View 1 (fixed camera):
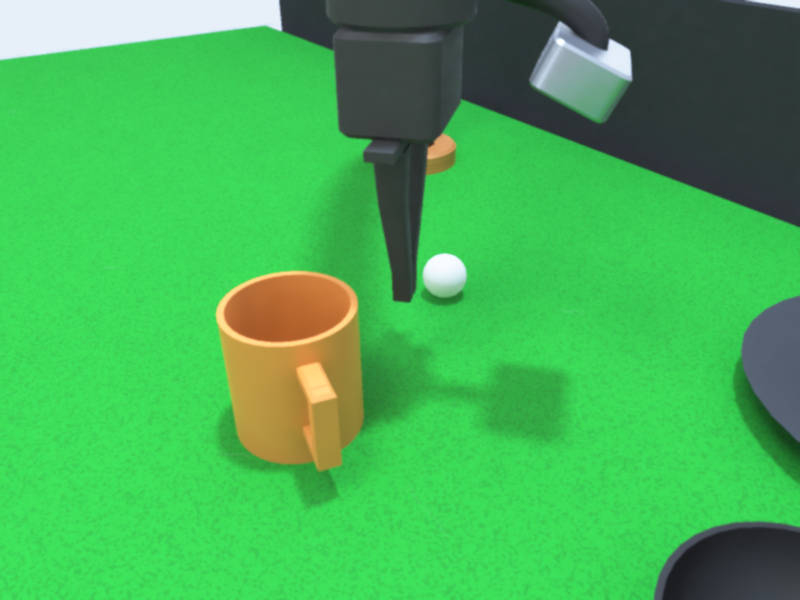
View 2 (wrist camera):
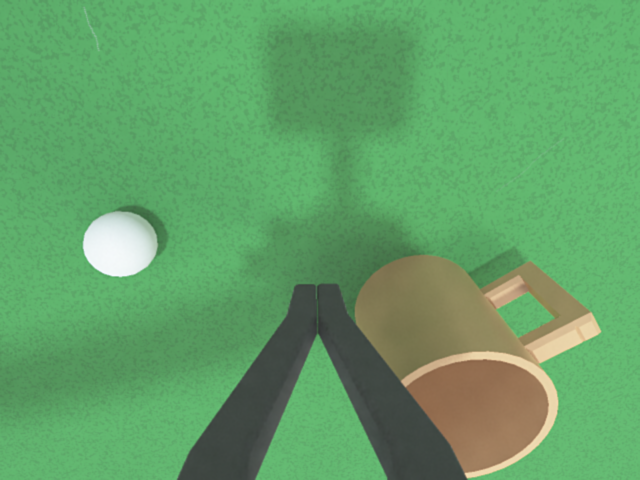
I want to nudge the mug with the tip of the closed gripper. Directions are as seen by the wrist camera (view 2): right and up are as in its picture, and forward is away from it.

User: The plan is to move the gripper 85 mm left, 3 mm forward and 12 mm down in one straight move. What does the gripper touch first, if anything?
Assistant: Nothing

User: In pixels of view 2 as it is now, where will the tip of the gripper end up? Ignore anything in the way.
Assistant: [109, 322]

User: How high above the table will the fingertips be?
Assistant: 56 mm

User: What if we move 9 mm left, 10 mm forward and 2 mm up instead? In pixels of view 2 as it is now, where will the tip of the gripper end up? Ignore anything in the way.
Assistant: [295, 286]

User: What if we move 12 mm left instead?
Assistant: [286, 295]

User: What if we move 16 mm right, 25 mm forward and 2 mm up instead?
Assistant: [352, 283]

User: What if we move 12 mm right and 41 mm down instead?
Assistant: [346, 398]

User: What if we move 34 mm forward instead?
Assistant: [317, 284]

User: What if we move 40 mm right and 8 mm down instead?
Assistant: [416, 314]

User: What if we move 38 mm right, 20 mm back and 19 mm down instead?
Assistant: [426, 359]
